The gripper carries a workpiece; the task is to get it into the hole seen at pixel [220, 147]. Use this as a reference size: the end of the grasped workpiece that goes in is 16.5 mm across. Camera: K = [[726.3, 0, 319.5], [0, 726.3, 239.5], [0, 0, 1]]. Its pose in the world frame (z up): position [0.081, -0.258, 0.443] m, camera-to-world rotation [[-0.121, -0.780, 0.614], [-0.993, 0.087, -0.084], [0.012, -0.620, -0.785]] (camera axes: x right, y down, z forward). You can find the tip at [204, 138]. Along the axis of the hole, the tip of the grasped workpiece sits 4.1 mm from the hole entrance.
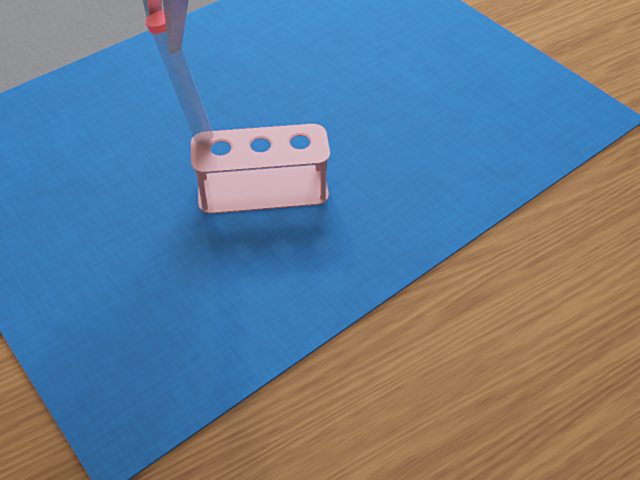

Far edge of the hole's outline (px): [219, 140]
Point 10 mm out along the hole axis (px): [219, 138]
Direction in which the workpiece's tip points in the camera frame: [0.17, 0.65, 0.74]
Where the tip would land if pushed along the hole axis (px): [204, 141]
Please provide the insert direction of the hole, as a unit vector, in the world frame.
[0.00, 0.00, -1.00]
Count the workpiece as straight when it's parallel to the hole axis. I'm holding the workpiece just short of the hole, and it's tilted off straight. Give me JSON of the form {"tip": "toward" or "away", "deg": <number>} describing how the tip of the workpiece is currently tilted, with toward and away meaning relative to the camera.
{"tip": "toward", "deg": 5}
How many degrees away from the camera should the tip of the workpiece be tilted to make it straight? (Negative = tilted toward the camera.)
5°
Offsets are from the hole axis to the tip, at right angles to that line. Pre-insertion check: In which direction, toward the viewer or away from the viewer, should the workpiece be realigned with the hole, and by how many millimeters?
Toward the viewer, 9.3 mm
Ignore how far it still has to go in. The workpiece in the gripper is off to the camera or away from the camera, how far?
Away from the camera, 9.3 mm.
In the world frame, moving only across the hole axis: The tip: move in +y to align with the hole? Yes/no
No
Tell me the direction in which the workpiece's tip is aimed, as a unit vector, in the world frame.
[-0.07, -0.17, -0.98]
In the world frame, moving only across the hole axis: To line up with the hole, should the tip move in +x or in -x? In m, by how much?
0.0084 m -x
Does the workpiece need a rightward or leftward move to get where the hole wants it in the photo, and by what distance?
Rightward, 12.1 mm
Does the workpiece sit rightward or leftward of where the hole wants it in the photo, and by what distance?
Leftward, 12.1 mm
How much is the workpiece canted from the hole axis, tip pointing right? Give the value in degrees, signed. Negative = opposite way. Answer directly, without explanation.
10
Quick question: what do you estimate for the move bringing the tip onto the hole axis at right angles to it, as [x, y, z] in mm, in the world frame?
[-8.4, -12.7, 0.0]
